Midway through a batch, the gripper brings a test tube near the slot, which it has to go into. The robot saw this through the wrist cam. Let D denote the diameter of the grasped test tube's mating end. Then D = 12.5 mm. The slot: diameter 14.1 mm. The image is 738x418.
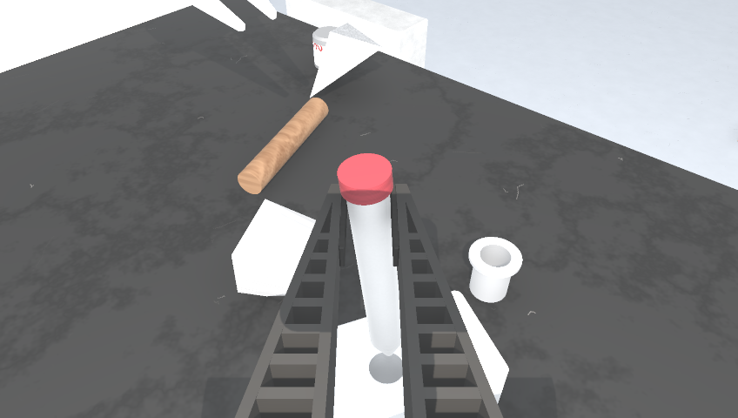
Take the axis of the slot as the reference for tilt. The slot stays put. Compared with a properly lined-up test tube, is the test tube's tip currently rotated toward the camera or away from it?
The tip is rotated 2° away from the camera.

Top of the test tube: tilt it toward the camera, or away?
Away

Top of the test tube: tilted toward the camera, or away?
Toward

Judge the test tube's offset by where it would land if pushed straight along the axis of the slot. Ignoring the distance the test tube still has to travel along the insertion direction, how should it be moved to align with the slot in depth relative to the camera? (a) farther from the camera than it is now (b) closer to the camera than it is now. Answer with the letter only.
b

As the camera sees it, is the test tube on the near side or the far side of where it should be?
the far side

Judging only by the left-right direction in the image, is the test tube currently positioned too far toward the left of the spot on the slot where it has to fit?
No

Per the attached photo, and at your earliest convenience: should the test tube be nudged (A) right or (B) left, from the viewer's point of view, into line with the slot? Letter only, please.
B

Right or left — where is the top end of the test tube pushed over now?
It is pushed over to the left.

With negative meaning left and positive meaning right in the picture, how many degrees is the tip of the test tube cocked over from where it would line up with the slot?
5°

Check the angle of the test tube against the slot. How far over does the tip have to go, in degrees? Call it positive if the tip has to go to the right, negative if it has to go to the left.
-5°
